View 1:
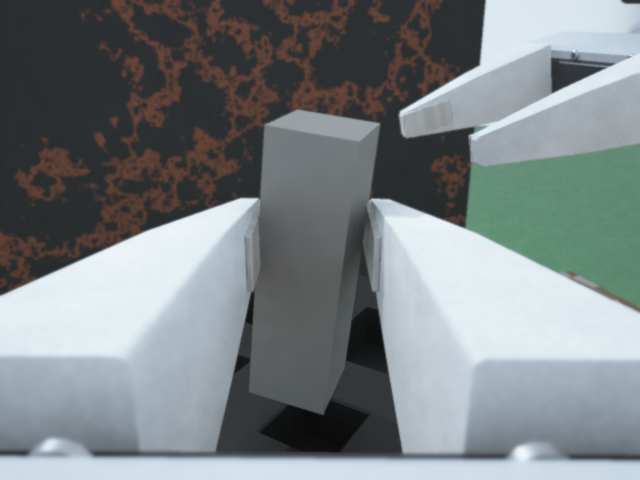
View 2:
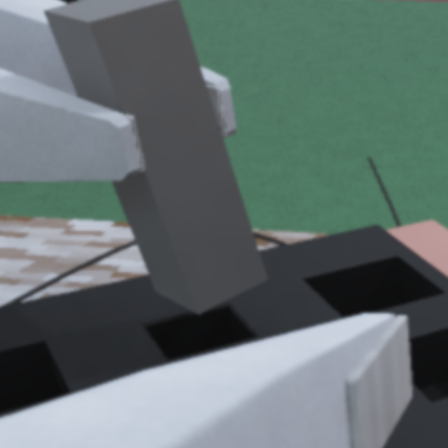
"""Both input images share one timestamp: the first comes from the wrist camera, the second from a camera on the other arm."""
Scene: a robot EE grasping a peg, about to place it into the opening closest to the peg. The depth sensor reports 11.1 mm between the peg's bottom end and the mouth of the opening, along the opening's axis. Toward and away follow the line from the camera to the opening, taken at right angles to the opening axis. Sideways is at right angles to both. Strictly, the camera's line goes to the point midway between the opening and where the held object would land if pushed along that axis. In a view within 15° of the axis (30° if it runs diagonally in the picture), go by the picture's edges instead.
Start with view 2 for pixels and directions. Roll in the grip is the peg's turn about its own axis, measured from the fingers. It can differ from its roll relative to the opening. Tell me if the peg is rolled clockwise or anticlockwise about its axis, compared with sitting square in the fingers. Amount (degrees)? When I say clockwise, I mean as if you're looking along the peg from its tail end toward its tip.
18° clockwise
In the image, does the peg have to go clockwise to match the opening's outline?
Yes.
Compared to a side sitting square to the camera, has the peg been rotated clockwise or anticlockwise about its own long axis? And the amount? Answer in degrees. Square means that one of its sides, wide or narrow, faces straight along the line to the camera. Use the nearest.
24° anticlockwise
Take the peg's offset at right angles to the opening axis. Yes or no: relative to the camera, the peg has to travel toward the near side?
Yes
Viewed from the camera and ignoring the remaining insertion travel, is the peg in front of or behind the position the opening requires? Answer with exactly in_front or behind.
behind
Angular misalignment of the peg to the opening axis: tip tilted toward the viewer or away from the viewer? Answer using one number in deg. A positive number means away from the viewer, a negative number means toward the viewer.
2
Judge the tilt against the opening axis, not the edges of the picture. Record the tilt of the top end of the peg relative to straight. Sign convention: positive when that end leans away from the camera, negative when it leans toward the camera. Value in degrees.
-2°
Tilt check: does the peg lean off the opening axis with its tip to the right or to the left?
right
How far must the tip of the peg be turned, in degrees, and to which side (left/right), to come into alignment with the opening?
7 degrees, left
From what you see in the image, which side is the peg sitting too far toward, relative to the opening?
The right
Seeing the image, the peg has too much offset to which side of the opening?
The right
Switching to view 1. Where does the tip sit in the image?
(298, 379)
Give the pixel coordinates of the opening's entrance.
(315, 421)
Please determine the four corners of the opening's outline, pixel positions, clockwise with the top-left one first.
(259, 430), (303, 388), (369, 412), (329, 461)
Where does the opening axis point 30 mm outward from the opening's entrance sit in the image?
(313, 320)
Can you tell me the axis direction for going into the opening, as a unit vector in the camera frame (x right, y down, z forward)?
[0.01, 0.94, 0.35]
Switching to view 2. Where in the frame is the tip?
(211, 285)
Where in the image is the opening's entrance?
(199, 330)
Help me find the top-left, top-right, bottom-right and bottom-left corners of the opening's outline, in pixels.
(144, 324), (227, 303), (255, 336), (168, 359)
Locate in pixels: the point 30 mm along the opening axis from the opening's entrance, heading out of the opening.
(175, 217)
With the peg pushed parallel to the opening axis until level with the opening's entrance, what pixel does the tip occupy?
(219, 325)
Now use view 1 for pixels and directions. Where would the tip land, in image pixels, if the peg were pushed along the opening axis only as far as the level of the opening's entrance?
(299, 415)
